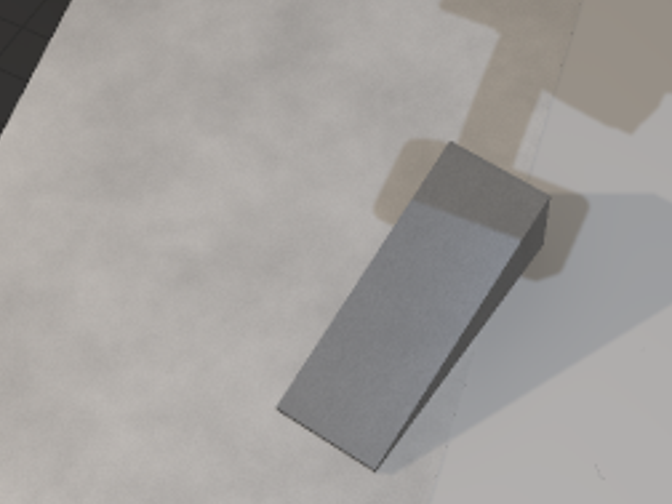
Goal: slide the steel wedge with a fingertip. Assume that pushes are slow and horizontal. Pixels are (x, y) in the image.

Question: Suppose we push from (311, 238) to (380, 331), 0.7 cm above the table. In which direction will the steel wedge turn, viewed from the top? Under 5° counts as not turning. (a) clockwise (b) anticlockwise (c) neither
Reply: b
